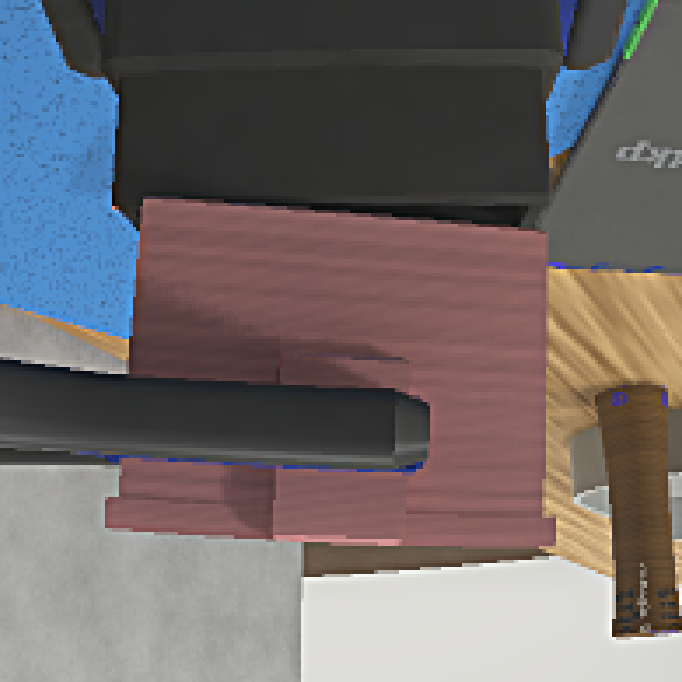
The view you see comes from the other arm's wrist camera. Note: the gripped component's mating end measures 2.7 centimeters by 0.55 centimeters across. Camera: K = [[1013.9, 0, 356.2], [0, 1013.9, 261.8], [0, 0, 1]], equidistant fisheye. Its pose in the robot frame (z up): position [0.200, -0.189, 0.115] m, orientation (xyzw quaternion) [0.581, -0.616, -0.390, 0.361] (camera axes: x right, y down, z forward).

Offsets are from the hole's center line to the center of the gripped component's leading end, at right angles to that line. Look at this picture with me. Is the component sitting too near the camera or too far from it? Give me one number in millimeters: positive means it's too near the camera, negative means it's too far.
+2 mm
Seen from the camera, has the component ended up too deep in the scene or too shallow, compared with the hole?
Too shallow
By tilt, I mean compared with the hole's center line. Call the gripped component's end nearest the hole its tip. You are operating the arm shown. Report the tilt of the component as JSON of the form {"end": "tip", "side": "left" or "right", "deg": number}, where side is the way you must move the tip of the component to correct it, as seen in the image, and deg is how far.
{"end": "tip", "side": "left", "deg": 2.8}
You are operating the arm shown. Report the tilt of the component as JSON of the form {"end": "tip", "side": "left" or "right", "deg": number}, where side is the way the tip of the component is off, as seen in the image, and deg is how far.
{"end": "tip", "side": "right", "deg": 2.8}
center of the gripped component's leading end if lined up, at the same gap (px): (332, 230)
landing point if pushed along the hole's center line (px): (344, 210)
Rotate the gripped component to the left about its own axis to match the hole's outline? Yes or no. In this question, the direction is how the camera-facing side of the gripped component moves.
yes
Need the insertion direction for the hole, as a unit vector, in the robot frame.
[0.23, 0.00, -0.97]
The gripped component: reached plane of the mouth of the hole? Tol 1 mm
yes
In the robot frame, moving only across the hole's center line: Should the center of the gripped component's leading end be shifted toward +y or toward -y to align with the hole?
+y
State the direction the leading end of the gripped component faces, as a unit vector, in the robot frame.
[0.20, -0.05, -0.98]
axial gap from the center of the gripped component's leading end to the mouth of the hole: 1 mm
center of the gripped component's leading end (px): (344, 222)
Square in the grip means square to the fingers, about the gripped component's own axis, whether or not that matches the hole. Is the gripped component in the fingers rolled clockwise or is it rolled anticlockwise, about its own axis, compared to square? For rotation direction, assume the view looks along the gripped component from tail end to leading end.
clockwise
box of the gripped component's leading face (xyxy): [143, 194, 546, 248]
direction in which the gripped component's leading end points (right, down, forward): [0.04, -0.97, 0.24]
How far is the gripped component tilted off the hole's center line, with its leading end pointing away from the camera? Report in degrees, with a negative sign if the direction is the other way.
1.3
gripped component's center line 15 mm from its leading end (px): (334, 444)
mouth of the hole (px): (332, 218)
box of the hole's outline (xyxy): [133, 205, 530, 231]
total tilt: 3.1 deg
